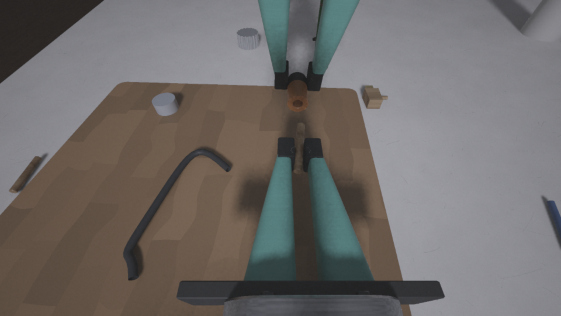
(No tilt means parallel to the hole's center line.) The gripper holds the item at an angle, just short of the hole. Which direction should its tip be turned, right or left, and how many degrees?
Left, 5 degrees

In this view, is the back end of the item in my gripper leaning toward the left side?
Yes

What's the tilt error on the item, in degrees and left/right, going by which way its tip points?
5° right

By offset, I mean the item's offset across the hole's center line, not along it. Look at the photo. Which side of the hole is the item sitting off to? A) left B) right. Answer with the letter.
B

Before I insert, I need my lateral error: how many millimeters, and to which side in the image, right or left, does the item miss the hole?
1.5 mm, right

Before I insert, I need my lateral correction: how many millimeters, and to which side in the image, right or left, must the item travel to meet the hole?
1.5 mm, left

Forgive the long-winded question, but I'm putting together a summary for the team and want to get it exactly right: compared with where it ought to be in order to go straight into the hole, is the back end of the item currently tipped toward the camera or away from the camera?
Away
